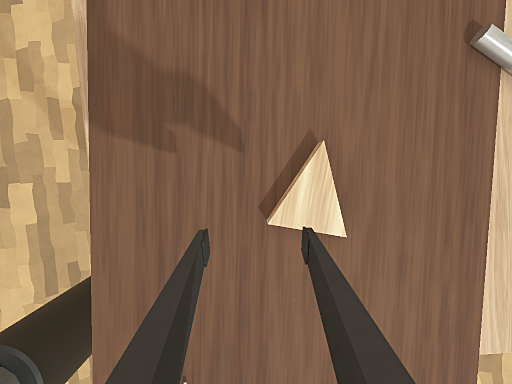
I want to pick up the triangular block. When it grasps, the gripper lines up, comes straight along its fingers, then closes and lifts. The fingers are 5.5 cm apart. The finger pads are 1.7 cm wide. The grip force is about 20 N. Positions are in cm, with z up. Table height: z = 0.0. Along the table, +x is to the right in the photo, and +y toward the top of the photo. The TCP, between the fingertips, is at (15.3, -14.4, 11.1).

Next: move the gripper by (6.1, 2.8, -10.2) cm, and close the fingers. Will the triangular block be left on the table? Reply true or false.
true
